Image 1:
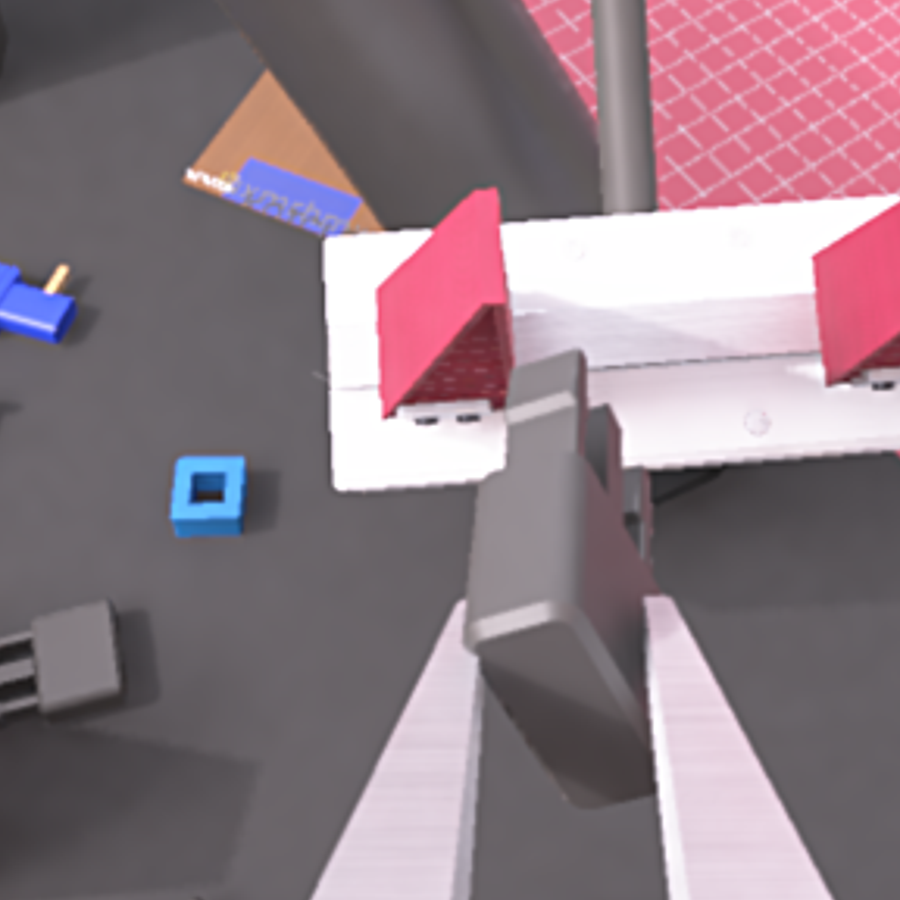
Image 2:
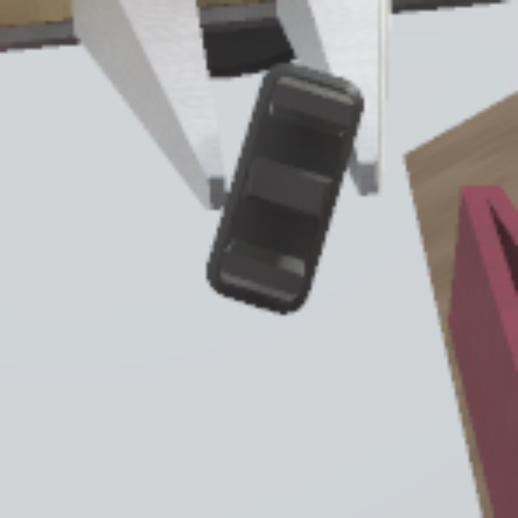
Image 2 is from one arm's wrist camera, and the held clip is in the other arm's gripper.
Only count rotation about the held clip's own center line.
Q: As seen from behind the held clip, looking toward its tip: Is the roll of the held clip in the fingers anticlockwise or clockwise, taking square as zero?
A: Anticlockwise
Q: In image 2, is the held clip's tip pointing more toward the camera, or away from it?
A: Toward
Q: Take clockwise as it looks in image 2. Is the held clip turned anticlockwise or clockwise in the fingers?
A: Clockwise
